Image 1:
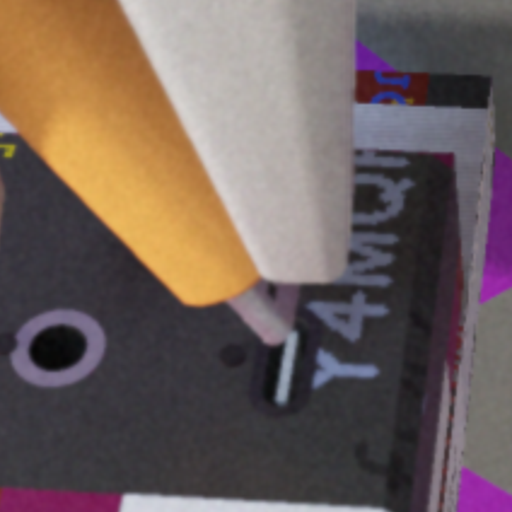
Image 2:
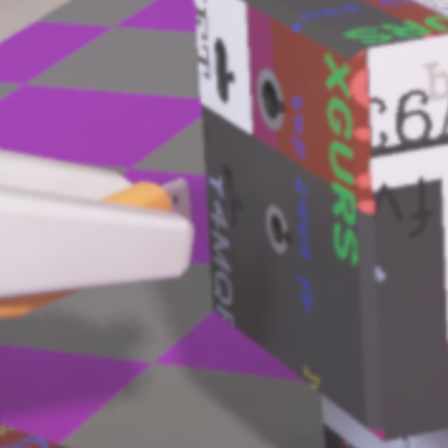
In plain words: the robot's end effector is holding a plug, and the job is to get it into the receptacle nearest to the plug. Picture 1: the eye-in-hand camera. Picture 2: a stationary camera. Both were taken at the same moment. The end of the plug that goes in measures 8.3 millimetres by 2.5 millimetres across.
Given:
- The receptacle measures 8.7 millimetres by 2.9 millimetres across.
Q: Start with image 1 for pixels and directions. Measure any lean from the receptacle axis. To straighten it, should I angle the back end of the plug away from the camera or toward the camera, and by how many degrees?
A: Toward the camera, 10 degrees
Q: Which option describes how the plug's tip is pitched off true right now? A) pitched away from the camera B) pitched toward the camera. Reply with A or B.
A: B
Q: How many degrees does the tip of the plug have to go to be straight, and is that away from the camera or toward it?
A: 10°, away from the camera
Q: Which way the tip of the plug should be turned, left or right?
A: It should be turned to the left.
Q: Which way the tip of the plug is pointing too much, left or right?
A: It points too much to the right.
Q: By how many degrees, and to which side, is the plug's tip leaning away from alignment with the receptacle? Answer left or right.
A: 23 degrees, right
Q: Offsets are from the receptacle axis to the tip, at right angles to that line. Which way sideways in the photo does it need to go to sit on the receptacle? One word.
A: left
